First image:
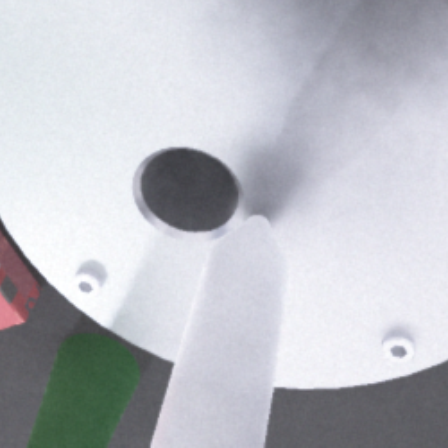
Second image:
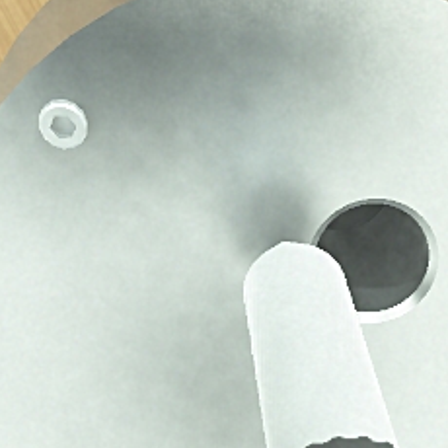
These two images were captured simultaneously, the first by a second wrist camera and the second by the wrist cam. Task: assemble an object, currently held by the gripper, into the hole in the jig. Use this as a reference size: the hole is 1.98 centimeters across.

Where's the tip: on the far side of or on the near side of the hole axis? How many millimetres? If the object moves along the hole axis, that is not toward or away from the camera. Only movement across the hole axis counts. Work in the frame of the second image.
near side, 6.5 mm
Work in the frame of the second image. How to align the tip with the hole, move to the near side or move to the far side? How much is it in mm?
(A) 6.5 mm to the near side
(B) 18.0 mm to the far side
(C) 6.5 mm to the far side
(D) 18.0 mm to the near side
C
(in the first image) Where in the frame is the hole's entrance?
[187, 195]
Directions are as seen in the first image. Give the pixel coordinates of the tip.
[258, 223]
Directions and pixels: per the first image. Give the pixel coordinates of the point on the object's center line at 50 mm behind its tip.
[211, 430]
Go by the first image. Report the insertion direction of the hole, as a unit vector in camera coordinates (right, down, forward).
[0.23, -0.43, 0.87]
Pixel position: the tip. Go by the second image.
[286, 253]
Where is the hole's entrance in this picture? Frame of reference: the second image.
[373, 262]
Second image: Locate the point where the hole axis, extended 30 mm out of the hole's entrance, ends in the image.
[408, 348]
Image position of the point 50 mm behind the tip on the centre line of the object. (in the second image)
[324, 413]
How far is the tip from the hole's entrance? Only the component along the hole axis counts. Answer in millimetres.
0.2 mm
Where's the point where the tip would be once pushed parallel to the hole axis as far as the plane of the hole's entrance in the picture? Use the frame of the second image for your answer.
[286, 252]
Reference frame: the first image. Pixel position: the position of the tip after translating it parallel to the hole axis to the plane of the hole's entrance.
[258, 222]
